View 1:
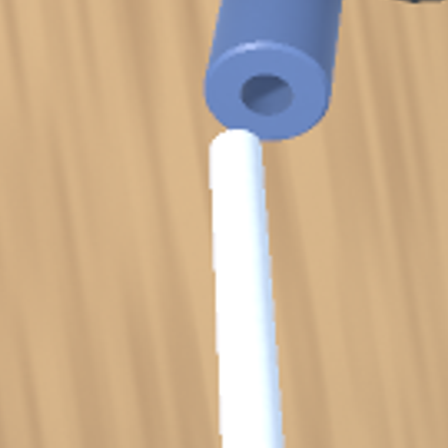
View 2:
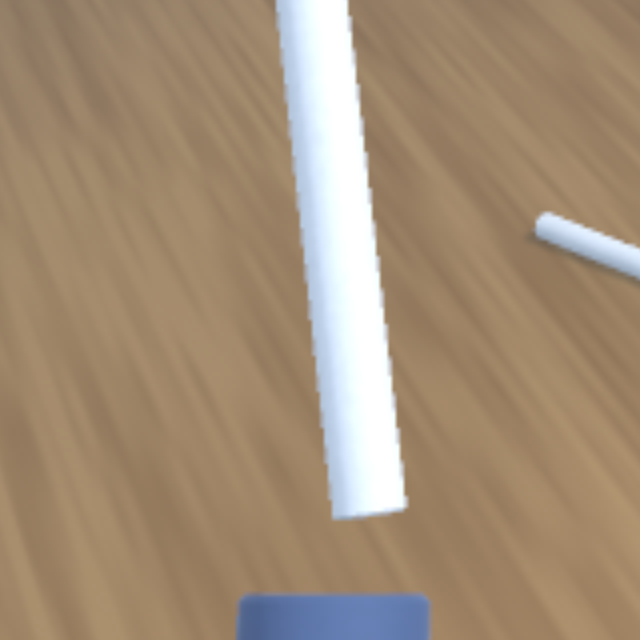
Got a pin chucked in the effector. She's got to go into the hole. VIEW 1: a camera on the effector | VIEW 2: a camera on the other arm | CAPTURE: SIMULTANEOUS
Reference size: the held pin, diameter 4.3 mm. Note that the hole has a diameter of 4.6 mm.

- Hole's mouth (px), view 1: (266, 95)
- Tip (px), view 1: (235, 148)
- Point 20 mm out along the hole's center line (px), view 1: (240, 259)
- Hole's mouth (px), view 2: (334, 594)
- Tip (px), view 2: (370, 515)
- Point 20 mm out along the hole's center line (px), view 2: (347, 249)
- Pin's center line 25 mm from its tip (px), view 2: (323, 101)
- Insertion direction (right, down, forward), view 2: [0.00, 0.97, -0.26]
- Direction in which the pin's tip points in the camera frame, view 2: [0.14, 0.97, -0.20]
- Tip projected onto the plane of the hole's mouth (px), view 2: (367, 594)
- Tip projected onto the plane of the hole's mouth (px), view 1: (241, 113)
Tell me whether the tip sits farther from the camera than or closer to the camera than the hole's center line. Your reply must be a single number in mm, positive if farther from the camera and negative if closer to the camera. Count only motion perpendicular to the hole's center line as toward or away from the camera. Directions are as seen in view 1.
2.5
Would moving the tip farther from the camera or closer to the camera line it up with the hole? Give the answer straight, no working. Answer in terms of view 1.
Closer
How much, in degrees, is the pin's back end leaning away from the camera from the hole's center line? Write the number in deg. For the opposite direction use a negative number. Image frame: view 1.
-3
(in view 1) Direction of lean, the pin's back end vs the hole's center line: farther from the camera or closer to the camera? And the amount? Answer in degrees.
Closer, 3°
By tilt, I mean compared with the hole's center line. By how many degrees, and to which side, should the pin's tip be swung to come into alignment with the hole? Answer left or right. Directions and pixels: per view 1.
9 degrees, right
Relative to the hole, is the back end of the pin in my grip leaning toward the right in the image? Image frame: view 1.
Yes
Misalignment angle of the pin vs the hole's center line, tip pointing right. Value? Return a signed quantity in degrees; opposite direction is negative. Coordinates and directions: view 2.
9
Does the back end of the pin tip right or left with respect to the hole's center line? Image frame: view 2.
Left
